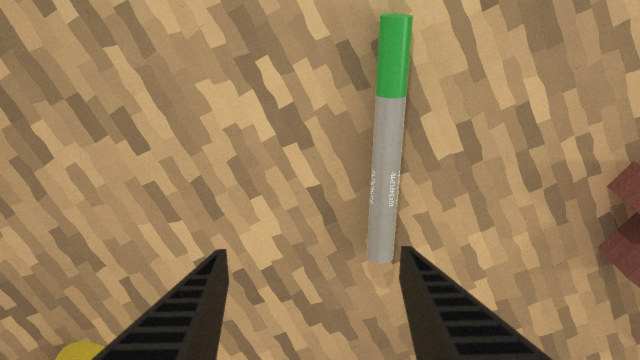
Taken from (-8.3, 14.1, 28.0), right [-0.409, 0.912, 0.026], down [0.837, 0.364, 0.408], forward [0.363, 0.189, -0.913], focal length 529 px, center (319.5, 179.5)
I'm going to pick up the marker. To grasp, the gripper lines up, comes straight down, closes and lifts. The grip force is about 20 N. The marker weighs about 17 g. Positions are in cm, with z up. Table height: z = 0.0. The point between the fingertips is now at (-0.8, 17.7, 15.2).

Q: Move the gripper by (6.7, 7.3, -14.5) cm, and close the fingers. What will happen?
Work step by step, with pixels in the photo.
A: Open fingertips: (335, 258) and (416, 257)
Their height above the table: 0.7 cm
Way in: clear.
The fingers overlap it by 0.9 cm from their tips.
Width at the pads: 1.5 cm
Once gripped, the pads press on it head-on.
Weight: about 17 g
Center of mass: (387, 147), 6.9 cm horizontally from the middle of where it's gripped
The pads can hold that.
Answer: It's held firmly, and lifts cleanly.
